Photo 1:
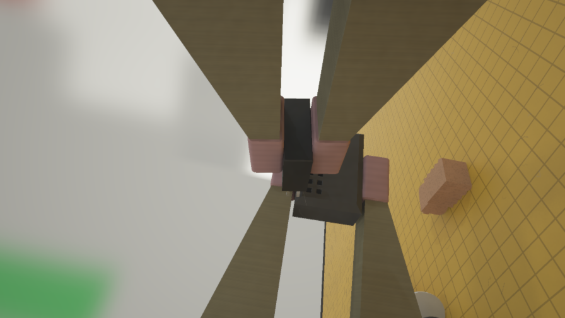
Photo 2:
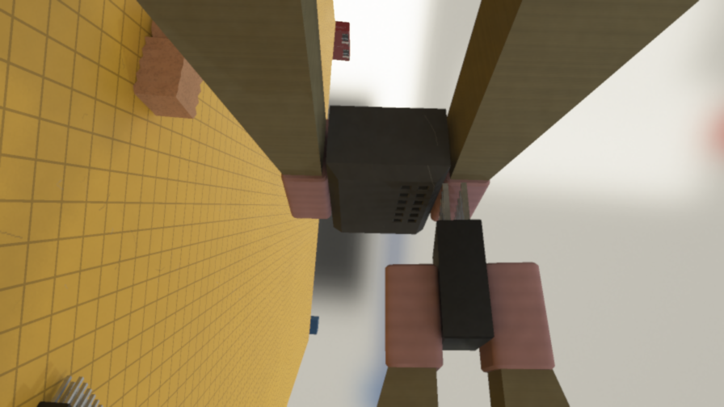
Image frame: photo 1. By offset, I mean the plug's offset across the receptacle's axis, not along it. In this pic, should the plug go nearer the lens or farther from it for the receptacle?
Farther
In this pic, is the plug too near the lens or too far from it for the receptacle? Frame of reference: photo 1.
Too near
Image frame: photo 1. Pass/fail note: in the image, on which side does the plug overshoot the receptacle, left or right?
Left
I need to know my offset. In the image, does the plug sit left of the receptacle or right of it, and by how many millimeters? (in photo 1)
Left of it, 8.3 mm
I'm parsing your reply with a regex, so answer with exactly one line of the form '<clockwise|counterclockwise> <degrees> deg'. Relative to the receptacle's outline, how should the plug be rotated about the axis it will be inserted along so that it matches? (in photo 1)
clockwise 8 deg
